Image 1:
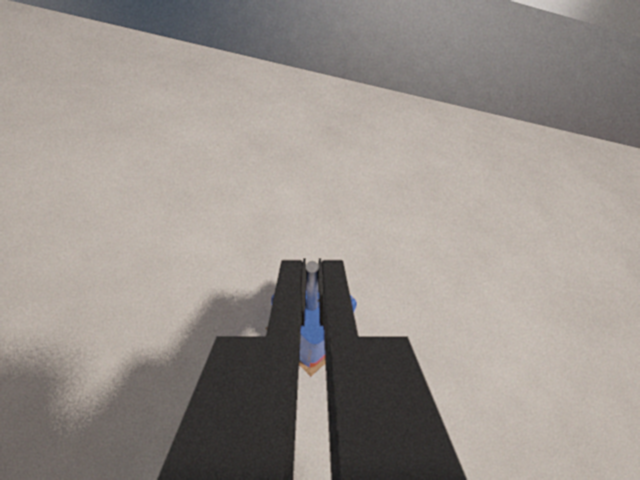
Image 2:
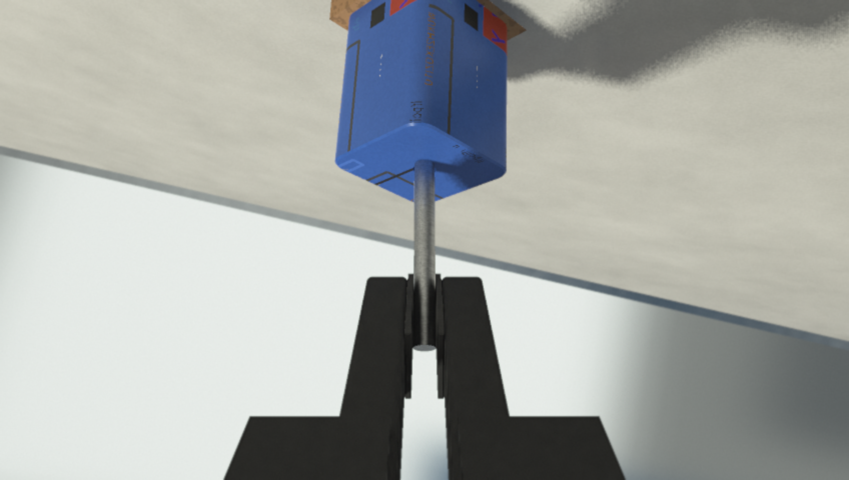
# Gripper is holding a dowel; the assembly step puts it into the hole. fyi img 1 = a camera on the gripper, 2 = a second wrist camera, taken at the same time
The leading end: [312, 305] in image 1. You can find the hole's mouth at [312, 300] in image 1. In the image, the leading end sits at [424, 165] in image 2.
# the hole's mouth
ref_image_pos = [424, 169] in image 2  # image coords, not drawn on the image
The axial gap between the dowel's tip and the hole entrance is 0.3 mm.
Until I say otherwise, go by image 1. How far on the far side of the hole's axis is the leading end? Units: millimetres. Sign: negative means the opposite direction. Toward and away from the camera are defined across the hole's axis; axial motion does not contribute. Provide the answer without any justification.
-3
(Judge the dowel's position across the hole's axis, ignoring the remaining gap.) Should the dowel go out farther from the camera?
Yes
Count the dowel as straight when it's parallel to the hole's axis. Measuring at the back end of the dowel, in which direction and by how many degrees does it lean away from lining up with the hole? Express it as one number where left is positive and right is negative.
+2°
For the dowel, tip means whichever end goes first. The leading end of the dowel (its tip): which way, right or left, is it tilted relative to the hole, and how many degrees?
Right, 2°
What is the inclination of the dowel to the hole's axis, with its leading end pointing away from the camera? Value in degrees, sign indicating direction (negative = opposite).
3
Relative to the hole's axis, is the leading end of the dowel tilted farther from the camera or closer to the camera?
Farther
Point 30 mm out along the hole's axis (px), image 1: [315, 270]
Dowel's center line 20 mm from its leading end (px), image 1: [312, 289]
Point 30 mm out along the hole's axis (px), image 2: [418, 295]
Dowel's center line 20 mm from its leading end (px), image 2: [424, 246]
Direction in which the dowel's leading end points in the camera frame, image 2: [0.00, -0.91, 0.42]
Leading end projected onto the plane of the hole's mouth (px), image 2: [424, 164]
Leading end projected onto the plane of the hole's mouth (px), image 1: [312, 306]
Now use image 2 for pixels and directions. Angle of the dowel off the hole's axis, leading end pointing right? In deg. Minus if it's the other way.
-2
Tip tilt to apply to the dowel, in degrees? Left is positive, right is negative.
-2°
